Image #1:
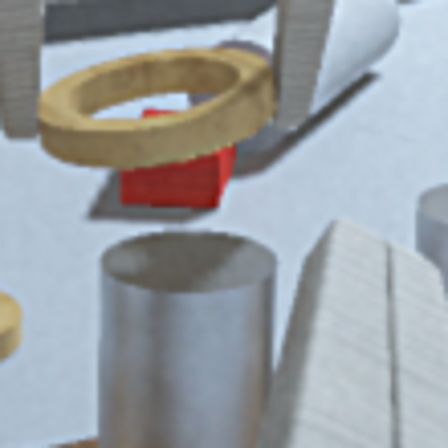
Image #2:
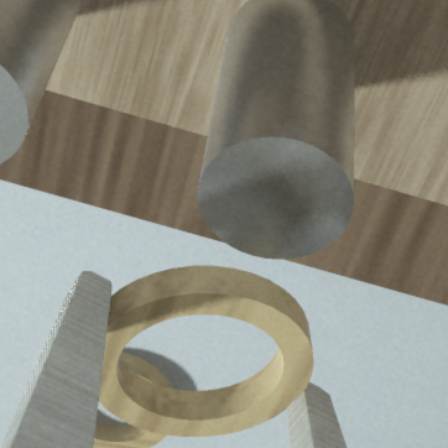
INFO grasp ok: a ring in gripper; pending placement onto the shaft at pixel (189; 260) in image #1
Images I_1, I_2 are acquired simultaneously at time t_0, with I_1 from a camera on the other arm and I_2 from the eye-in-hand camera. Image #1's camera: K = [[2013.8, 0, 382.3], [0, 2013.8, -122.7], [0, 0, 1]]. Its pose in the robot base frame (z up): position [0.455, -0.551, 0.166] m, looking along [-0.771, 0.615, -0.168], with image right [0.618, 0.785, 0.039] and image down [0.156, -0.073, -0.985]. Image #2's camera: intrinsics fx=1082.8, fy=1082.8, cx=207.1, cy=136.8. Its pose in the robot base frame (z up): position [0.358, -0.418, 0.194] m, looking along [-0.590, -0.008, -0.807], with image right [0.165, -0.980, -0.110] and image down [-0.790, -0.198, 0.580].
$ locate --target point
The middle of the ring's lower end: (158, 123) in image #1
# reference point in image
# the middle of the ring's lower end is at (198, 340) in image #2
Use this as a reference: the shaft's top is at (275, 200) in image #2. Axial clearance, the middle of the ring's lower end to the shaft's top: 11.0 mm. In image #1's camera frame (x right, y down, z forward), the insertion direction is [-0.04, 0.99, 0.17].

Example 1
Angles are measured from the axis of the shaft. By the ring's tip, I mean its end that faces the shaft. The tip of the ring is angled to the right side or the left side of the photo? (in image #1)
It is angled to the right side.

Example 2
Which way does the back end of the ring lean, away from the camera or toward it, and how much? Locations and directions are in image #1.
Toward the camera, 3 degrees.

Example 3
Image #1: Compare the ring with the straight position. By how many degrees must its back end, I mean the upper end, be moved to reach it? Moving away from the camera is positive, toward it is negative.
+3°

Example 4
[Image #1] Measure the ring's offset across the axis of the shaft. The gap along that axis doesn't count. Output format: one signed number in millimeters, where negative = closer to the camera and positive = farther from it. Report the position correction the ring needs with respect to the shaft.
-17.4

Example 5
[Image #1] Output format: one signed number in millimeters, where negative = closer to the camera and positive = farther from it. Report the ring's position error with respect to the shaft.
17.4
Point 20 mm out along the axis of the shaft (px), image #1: (193, 92)
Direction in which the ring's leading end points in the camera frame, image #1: [0.12, 0.97, 0.23]
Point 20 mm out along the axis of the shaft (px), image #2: (264, 309)
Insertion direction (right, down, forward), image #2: [0.11, -0.58, 0.81]
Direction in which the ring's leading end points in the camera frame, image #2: [-0.04, -0.64, 0.77]
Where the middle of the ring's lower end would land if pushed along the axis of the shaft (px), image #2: (208, 283)
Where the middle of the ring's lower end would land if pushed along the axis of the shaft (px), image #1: (157, 209)

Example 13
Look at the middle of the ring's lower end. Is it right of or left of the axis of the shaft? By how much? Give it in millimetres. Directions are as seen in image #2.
7.5 mm left

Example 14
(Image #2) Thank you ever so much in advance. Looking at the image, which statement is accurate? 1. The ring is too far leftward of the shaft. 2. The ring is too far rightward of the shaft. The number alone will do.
1
